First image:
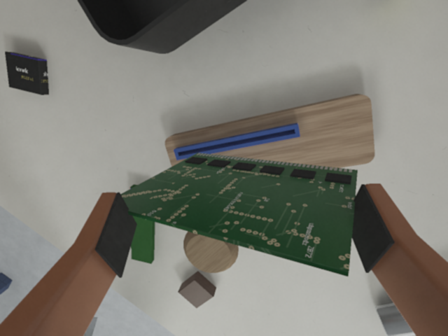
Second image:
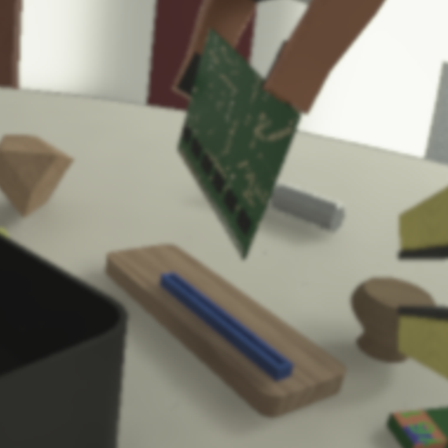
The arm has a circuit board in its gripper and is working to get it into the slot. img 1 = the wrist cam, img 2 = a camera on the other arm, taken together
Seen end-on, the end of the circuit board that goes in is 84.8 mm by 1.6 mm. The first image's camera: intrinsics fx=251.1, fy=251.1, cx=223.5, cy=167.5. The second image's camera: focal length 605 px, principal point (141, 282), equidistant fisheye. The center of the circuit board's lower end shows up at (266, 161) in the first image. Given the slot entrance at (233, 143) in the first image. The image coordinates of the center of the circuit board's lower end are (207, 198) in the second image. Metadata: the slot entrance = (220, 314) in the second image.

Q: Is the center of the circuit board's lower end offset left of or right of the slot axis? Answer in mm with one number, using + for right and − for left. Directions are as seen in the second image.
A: -13
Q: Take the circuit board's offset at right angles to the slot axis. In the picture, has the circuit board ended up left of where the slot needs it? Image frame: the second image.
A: Yes
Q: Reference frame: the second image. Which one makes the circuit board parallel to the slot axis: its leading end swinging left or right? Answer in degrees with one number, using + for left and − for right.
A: -10
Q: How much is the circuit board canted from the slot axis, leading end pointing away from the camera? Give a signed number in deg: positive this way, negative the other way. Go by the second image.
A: 14
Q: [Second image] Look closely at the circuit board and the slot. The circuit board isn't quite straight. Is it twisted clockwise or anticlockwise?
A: clockwise
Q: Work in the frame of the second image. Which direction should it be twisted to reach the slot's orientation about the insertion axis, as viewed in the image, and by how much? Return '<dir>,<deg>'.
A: counterclockwise,11
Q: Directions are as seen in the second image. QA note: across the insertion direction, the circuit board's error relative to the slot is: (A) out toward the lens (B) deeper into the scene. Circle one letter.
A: B
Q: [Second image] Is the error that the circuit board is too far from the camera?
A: Yes
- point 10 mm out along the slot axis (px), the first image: (230, 147)
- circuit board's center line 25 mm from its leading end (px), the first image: (247, 179)
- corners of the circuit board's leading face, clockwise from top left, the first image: (200, 152), (352, 169), (352, 172), (200, 155)
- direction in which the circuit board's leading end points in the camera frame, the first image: [0.46, -0.34, 0.82]
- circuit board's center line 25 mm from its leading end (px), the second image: (222, 152)
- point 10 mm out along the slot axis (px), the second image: (223, 295)
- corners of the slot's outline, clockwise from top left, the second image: (168, 276), (173, 275), (284, 362), (278, 363)
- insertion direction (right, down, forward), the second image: [-0.08, 0.89, 0.44]
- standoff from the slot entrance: 46 mm
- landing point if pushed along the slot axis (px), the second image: (195, 290)
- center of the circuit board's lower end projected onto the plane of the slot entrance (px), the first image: (268, 140)
